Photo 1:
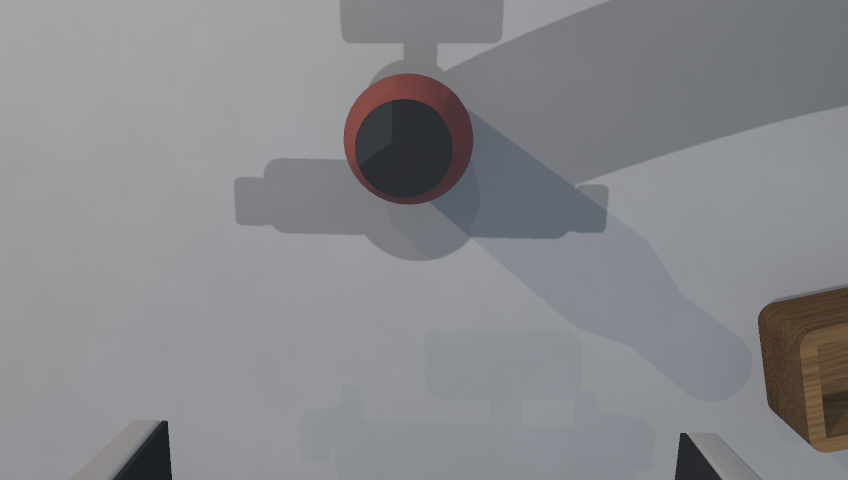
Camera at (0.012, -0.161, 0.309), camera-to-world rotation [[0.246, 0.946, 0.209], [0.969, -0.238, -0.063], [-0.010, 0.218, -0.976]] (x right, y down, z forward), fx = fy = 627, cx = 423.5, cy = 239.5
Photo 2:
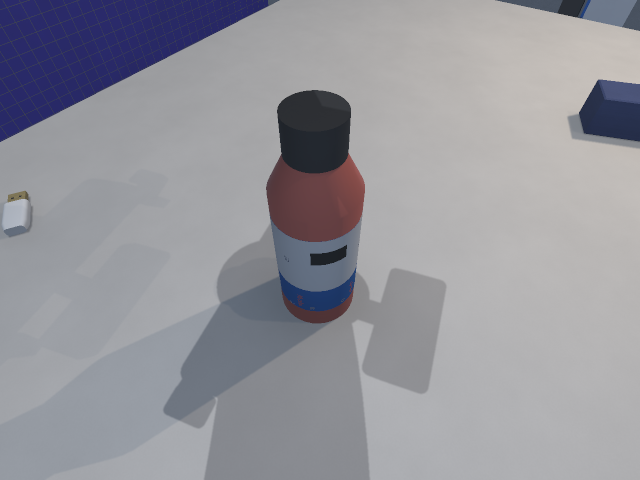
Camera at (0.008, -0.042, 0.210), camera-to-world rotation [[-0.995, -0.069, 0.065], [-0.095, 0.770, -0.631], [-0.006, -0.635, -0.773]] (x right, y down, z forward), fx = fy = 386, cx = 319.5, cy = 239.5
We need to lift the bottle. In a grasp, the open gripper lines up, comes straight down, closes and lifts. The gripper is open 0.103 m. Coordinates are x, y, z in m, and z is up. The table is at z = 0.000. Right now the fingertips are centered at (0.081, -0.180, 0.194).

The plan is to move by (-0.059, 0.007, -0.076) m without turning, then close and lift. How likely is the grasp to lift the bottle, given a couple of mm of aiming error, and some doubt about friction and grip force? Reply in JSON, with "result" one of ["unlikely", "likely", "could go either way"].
{"result": "likely"}

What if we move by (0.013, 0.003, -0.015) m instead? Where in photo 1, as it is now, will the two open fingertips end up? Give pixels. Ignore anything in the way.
(226, 466) and (671, 477)

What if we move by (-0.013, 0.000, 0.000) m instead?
(150, 400) and (665, 412)
